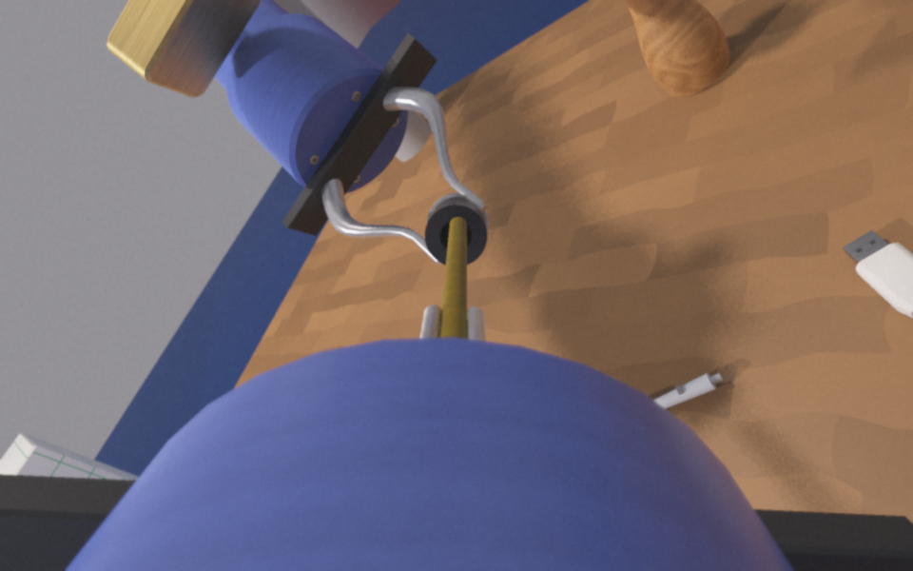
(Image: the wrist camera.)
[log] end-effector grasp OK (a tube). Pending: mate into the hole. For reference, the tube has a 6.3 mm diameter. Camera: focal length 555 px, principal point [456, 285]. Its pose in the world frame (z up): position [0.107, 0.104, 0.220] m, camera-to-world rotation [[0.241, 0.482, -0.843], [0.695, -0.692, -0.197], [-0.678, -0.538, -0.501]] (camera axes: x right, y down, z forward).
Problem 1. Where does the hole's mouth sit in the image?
[455, 236]
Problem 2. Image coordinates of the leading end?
[458, 224]
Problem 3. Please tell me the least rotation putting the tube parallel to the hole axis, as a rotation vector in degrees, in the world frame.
[-2, -5, 4]
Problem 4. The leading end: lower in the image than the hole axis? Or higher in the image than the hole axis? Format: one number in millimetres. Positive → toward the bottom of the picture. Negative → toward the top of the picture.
-5
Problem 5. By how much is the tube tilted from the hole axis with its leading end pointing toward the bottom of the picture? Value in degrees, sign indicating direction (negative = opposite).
-7
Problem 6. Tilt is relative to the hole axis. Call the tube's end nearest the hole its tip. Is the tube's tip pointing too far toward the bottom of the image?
No
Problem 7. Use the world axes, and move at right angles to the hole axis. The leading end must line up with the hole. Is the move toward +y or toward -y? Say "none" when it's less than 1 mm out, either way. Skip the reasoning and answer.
-y
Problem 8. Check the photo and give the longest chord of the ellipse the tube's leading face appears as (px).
17
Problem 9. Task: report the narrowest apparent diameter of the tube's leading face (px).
16
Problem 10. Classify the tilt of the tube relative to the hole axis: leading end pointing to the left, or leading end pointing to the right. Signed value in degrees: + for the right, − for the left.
0
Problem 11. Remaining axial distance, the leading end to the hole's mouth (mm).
Can't tell exactly from nearly end-on: probably 0 to 19 mm. A look from the side would help.
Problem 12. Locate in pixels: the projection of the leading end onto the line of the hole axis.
[455, 238]
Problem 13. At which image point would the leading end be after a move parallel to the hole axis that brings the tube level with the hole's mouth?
[458, 222]
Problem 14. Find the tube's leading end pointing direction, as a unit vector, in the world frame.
[-0.96, 0.08, -0.28]
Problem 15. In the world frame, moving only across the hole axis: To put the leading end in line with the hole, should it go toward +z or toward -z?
-z
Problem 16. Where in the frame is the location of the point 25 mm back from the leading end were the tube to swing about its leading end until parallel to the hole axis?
[456, 235]
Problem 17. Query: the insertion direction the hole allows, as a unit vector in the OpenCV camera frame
[0.02, -0.25, 0.97]
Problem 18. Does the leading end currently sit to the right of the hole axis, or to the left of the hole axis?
Right
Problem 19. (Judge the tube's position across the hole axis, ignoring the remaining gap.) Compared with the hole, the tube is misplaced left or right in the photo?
Right
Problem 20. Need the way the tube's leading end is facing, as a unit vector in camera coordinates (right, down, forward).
[0.02, -0.37, 0.93]
